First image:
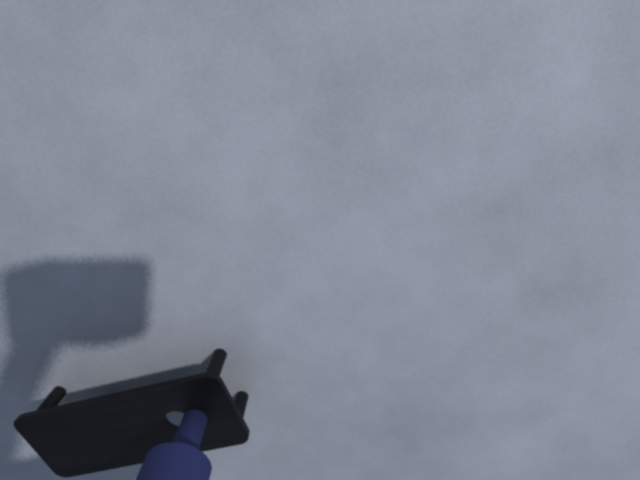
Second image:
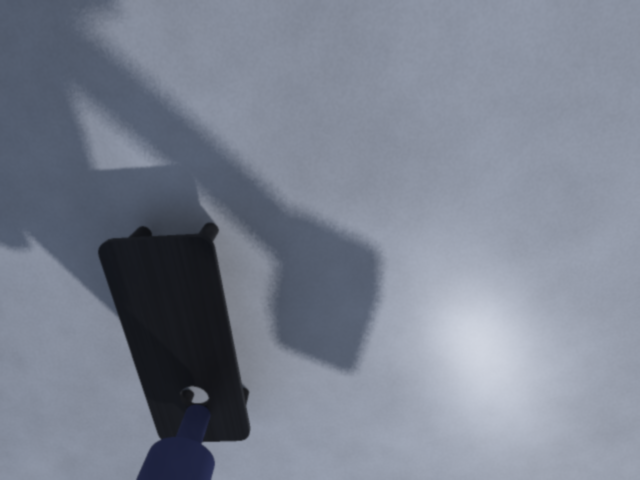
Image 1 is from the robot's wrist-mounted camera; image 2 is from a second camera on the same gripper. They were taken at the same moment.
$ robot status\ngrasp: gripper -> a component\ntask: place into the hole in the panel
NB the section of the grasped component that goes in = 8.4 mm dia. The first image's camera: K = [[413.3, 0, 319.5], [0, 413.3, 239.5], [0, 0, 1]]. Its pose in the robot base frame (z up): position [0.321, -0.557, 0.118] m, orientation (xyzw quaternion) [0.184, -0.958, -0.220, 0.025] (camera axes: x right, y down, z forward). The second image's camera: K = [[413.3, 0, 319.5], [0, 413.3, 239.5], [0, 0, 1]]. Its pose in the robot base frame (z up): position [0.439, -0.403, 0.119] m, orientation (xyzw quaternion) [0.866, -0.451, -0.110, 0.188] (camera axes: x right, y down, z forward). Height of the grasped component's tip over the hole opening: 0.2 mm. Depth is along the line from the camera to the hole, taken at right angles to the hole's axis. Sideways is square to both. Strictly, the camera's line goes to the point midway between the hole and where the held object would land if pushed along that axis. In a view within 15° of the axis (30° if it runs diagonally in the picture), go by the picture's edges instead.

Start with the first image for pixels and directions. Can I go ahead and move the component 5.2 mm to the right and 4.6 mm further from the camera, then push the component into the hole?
Not yet. That move goes the wrong way. Shift the component 5.2 mm to the left and 4.6 mm further from the camera. Then slide it straight in.

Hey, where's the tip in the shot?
[195, 417]

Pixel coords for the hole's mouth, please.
[177, 421]

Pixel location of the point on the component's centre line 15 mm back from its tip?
[181, 457]

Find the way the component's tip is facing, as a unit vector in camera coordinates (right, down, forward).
[0.02, -0.43, 0.90]

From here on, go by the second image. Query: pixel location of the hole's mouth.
[194, 397]

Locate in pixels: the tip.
[198, 413]

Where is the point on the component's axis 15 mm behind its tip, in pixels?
[184, 452]

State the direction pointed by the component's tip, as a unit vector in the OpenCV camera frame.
[0.02, -0.43, 0.90]

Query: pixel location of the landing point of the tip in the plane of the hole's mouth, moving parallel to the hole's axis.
[198, 412]

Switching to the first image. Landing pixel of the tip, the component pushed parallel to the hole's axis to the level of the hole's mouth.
[195, 417]
